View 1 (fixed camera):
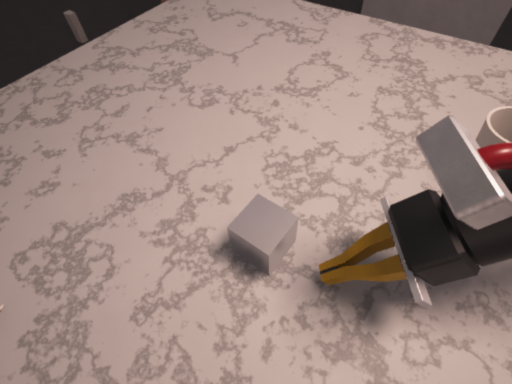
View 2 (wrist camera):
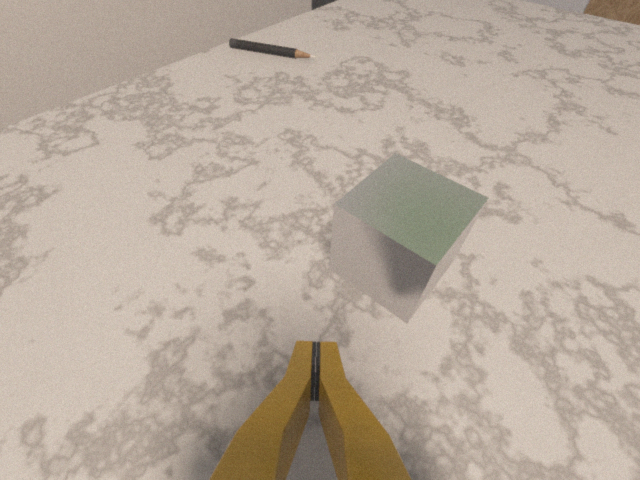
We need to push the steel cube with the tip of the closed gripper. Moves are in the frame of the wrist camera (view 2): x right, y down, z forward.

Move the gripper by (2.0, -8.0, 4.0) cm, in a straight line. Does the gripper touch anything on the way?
Yes

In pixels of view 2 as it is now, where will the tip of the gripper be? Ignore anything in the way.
(355, 179)

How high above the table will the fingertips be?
3.2 cm

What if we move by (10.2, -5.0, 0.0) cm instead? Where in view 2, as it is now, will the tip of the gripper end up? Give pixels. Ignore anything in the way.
(564, 234)

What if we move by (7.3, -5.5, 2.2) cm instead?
(469, 226)

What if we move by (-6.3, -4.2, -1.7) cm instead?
(138, 257)
